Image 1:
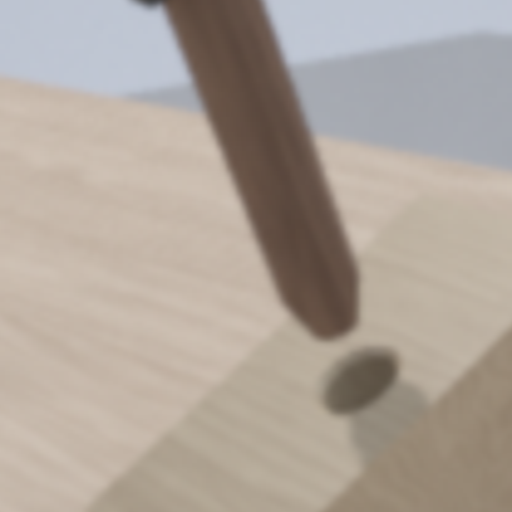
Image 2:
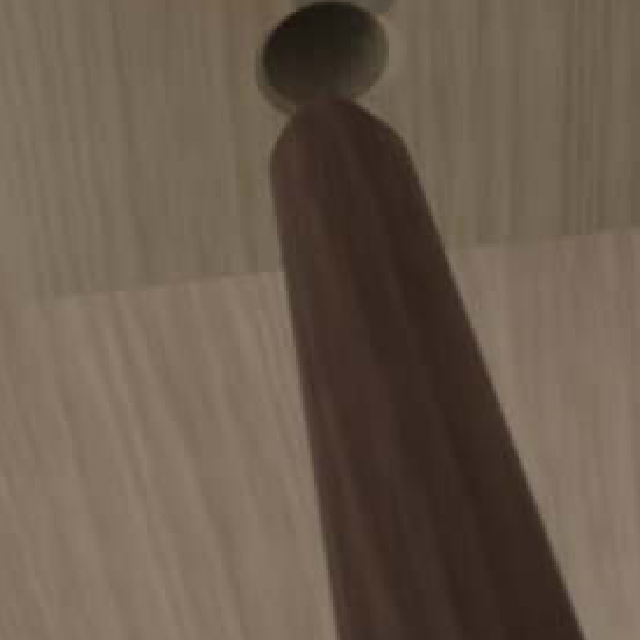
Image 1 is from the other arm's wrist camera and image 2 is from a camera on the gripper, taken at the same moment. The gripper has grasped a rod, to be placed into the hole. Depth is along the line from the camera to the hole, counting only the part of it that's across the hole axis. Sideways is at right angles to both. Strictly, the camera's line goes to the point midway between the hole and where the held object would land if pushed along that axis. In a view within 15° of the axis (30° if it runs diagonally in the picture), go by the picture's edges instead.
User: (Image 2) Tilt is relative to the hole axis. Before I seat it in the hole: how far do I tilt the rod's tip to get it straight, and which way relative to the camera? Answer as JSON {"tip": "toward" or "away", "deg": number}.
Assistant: {"tip": "toward", "deg": 8}
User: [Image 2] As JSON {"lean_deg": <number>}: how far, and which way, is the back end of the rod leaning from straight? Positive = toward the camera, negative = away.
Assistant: {"lean_deg": 8}
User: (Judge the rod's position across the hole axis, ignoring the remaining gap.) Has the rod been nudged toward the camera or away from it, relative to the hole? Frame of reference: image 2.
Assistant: Away from it
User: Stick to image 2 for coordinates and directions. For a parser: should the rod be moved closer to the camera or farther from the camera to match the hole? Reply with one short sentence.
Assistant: It should be moved closer to the camera.
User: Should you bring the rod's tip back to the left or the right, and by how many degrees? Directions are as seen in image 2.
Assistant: The left, 6°
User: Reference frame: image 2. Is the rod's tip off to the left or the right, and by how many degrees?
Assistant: The right, 6°
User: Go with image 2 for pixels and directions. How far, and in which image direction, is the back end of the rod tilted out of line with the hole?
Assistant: 6° to the left
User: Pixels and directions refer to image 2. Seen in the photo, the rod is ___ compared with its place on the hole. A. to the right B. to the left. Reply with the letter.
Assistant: B
